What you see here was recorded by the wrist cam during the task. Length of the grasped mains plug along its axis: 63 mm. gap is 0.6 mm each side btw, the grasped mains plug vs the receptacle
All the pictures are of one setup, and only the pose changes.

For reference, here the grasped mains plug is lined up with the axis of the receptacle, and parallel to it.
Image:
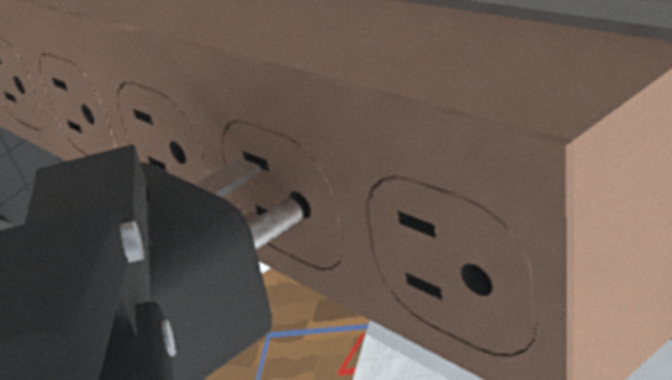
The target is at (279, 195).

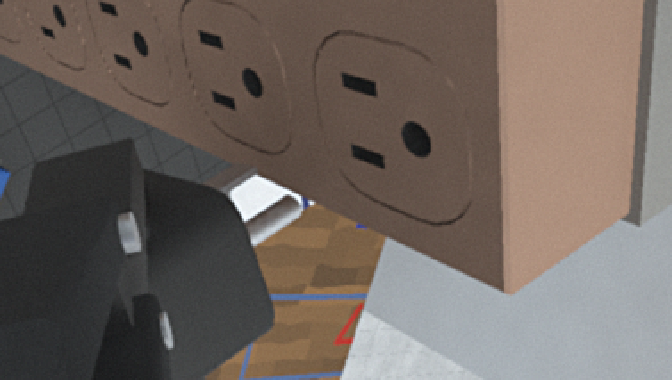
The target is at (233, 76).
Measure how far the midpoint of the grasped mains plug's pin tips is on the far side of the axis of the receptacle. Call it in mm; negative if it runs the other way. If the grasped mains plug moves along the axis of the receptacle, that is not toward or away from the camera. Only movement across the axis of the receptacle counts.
+4
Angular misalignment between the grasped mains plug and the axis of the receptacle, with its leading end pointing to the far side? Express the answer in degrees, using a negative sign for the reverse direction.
+2
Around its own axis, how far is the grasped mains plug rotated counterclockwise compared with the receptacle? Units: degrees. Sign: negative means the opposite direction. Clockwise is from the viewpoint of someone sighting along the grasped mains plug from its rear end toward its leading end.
+9
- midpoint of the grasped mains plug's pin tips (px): (274, 199)
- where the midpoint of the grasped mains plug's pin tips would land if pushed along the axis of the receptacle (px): (284, 193)

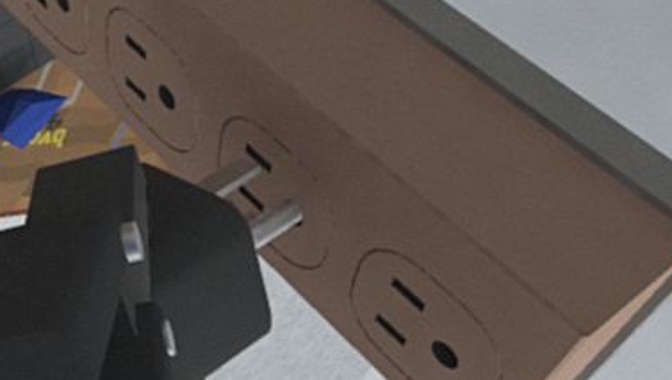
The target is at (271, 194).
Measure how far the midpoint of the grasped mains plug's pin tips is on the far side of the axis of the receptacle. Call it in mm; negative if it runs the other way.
-6
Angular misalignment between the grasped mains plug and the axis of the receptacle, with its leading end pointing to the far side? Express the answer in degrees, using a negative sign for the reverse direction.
0
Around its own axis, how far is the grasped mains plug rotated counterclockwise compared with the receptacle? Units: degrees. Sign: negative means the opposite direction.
+26
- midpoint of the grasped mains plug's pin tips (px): (274, 198)
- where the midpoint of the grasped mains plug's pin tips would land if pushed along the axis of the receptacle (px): (286, 191)

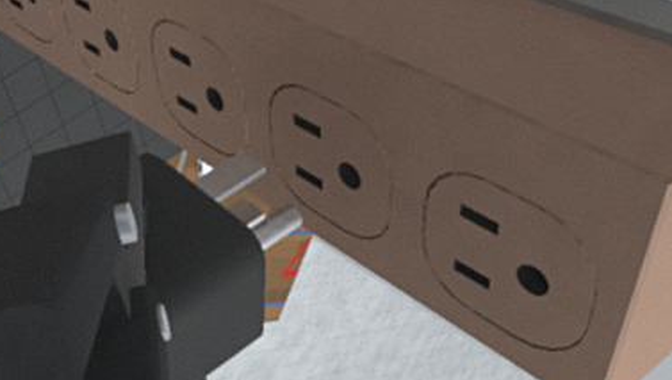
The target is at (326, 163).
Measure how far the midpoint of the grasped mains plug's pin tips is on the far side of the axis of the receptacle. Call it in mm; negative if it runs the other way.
+4
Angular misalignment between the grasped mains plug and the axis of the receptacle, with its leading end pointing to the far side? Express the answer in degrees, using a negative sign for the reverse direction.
0
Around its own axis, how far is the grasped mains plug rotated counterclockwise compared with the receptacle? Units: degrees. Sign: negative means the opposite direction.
-6
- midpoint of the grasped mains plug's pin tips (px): (273, 197)
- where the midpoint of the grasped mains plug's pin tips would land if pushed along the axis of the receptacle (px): (318, 168)
